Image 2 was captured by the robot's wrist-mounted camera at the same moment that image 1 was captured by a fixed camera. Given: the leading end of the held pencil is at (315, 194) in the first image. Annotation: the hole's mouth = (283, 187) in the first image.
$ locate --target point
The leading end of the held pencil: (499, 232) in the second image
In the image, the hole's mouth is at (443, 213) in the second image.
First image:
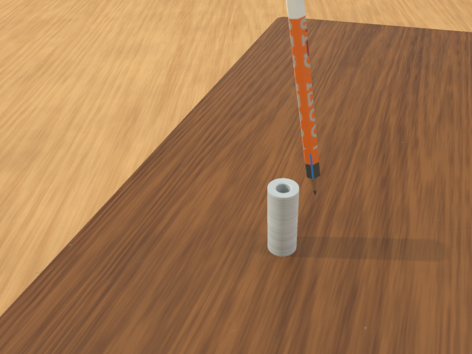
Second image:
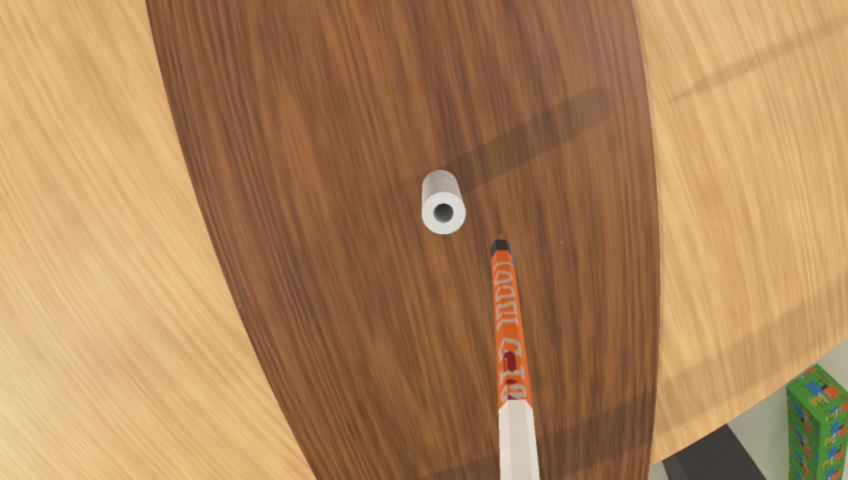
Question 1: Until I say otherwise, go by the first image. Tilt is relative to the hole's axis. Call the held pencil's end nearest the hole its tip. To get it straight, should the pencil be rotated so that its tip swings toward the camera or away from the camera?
Toward the camera
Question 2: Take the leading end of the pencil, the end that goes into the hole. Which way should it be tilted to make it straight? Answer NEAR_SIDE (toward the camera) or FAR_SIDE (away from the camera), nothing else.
NEAR_SIDE
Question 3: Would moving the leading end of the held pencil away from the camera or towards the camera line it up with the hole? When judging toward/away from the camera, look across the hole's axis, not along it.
away
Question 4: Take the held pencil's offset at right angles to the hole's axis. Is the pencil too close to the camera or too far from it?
Too close
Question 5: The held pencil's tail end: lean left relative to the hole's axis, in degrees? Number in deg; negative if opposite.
8
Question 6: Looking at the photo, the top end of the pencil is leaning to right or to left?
left
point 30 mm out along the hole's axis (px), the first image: (284, 140)
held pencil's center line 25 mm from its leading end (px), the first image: (311, 154)
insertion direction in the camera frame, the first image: [0.04, 0.80, 0.60]
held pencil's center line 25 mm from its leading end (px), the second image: (502, 263)
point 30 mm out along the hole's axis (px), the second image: (447, 239)
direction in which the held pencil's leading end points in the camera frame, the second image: [0.10, -0.43, 0.90]
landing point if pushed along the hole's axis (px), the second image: (496, 226)
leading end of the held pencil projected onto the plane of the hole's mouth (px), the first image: (314, 205)
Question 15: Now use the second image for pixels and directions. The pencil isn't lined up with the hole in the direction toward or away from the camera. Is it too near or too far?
Too far
